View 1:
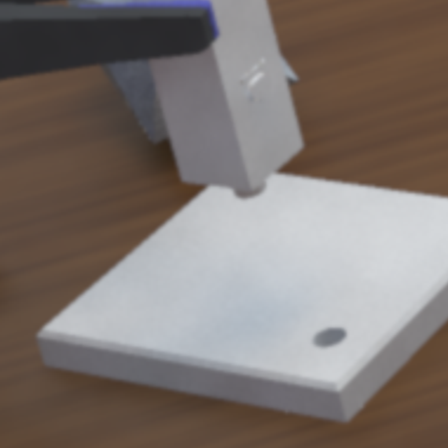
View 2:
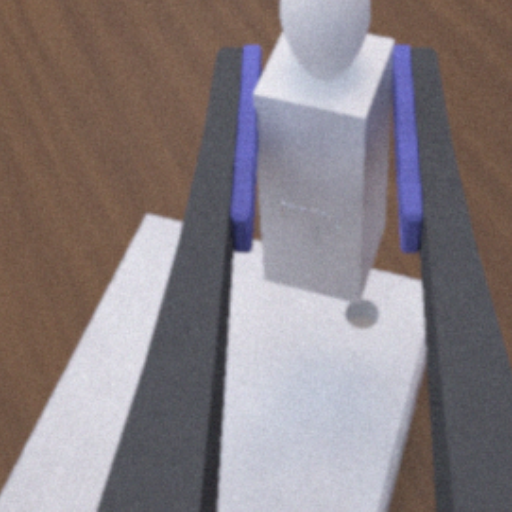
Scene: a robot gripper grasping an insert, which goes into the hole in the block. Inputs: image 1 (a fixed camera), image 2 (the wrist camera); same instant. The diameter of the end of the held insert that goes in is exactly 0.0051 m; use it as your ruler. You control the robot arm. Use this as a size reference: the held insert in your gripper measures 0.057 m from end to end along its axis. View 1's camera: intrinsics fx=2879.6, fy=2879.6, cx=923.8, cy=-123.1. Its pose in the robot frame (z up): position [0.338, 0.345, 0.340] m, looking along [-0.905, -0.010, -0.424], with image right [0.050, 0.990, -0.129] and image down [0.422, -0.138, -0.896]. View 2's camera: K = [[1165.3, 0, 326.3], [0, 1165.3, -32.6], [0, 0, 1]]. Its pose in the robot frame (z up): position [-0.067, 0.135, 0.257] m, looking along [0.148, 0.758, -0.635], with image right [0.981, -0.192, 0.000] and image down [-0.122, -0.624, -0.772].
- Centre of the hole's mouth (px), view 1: (329, 337)
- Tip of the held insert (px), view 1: (250, 190)
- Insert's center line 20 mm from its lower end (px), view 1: (220, 77)
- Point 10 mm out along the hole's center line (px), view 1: (315, 283)
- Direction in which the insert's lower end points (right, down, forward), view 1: [0.13, 0.90, 0.42]
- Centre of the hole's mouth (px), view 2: (362, 313)
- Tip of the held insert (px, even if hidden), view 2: (325, 273)
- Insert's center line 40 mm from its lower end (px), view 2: (325, 66)
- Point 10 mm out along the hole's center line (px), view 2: (363, 275)
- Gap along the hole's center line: 23.6 mm
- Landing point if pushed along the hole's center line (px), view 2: (325, 368)
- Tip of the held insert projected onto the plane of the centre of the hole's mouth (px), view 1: (284, 317)
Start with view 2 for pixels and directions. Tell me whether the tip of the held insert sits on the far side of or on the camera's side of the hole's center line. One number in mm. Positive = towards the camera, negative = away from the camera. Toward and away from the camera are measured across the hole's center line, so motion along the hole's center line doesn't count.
9.6
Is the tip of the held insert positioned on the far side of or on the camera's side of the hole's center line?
Camera's side
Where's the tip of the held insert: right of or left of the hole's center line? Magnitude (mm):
Left, 5.5 mm
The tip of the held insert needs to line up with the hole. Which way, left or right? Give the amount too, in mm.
Right, 5.5 mm
